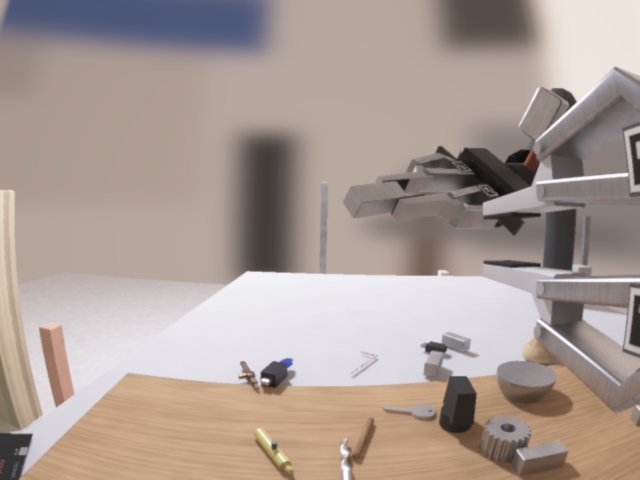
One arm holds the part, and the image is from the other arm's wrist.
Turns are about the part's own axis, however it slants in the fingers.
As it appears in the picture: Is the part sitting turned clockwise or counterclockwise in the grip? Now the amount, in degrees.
Clockwise, 6.4°
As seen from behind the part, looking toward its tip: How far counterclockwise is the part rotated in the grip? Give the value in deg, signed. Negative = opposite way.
6.4
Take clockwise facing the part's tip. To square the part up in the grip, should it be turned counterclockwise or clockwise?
Counterclockwise
